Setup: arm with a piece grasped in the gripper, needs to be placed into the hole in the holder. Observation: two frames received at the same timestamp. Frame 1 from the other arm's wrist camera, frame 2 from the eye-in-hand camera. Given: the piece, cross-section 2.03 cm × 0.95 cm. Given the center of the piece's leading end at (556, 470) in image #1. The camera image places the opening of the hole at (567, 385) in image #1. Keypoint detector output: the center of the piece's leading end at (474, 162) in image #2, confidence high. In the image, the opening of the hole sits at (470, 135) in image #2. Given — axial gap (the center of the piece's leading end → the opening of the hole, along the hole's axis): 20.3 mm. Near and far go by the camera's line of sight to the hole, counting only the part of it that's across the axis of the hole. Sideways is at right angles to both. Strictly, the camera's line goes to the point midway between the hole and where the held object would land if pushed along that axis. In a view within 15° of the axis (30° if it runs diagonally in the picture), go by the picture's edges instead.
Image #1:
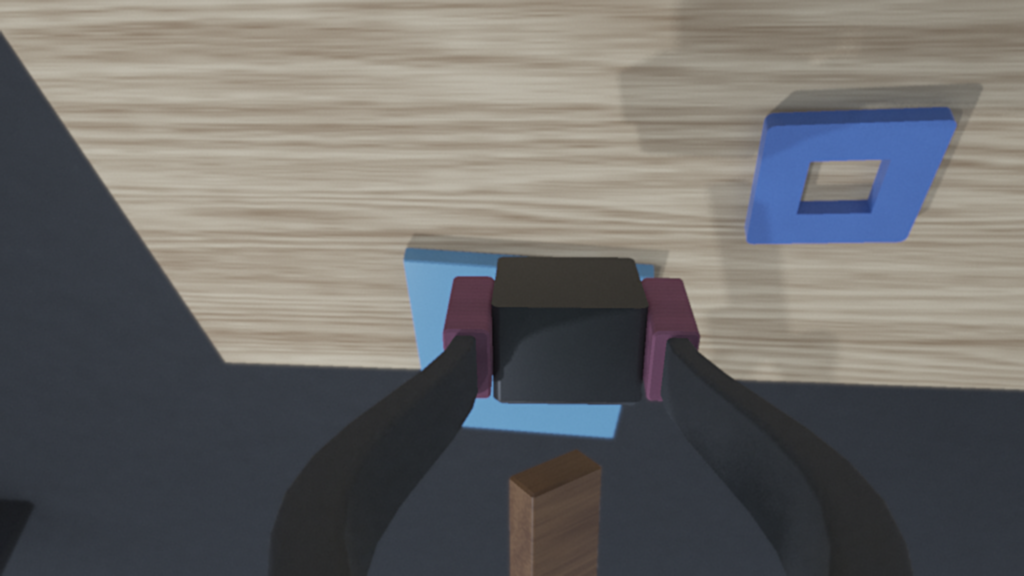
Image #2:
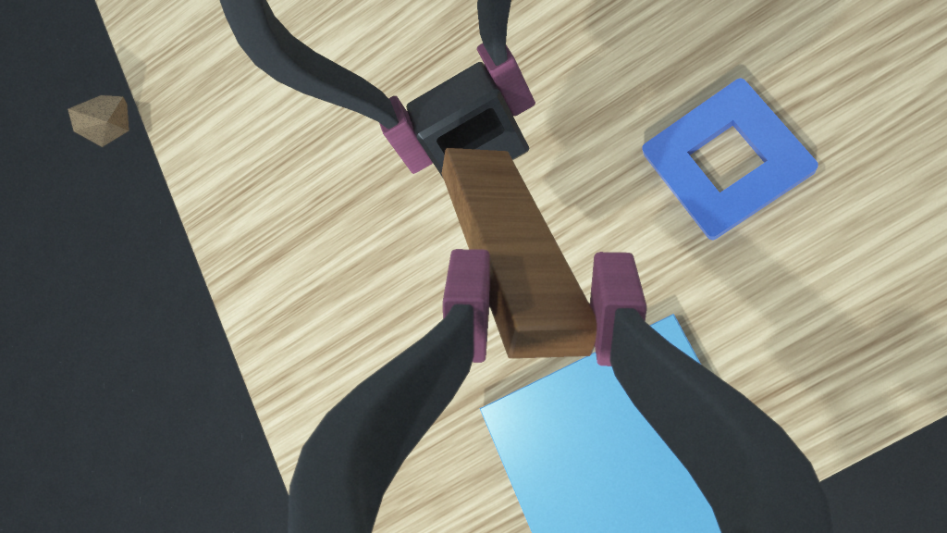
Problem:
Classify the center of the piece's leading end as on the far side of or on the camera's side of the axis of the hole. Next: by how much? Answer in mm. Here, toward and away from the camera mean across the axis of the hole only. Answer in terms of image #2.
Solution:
3.4 mm to the camera's side
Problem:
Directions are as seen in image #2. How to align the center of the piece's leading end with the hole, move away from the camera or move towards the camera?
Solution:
Away
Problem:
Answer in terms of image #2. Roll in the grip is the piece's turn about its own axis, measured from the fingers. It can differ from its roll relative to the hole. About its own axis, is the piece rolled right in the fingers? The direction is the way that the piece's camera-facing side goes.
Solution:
Yes
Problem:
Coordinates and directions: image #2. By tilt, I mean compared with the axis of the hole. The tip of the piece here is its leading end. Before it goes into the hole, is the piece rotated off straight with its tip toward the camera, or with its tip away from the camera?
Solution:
It's rotated with its tip away from the camera.
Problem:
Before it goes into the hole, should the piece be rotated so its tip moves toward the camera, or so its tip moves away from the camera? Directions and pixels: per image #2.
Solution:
It should be rotated so its tip moves toward the camera.
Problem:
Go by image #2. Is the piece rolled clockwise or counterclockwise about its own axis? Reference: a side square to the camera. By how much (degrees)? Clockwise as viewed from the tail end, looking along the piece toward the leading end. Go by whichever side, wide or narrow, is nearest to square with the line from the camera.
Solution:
31° clockwise
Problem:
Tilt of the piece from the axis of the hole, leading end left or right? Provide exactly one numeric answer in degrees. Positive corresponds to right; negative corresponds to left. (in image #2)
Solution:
0
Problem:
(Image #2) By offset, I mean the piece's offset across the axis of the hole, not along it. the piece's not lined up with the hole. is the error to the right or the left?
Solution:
to the left
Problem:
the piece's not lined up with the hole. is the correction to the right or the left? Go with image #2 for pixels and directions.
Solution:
to the right
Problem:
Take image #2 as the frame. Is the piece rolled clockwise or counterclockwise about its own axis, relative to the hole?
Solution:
Clockwise
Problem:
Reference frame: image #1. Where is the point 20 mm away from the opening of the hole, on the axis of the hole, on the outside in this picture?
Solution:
(565, 459)
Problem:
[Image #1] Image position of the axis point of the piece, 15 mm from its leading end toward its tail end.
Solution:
(555, 524)
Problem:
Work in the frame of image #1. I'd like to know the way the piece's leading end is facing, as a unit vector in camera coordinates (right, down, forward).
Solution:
[0.00, -0.94, -0.35]
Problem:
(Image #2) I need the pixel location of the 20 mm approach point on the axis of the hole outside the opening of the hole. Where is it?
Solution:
(485, 166)
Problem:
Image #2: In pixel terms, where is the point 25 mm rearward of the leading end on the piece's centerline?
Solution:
(493, 204)
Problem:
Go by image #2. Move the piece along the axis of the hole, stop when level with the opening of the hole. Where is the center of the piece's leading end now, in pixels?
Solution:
(460, 130)
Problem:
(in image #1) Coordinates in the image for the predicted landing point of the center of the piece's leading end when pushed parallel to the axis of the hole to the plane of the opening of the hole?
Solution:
(557, 393)
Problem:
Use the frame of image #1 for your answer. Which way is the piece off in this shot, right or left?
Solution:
It's off to the left.
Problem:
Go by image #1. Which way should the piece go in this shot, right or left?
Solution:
It should go right.
